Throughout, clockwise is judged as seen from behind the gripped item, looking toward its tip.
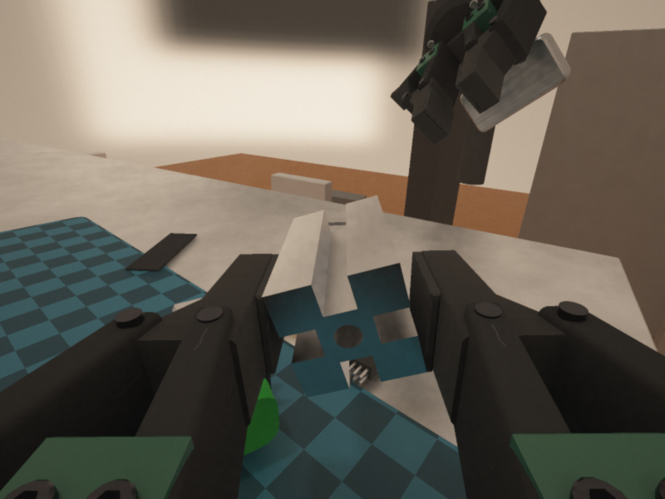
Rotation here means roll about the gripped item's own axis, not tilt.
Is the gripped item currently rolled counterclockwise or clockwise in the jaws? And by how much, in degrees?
counterclockwise, 15°
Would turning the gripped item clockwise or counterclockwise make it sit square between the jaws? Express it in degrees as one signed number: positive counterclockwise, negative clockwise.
-15
